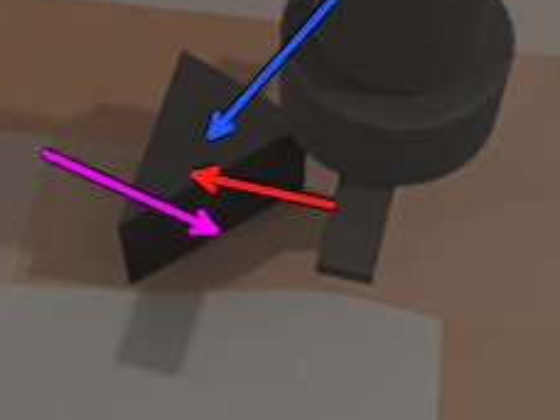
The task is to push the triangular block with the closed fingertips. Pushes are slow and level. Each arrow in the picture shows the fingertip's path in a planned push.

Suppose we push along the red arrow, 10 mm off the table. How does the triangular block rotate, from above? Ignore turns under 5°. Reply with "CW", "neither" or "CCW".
CCW
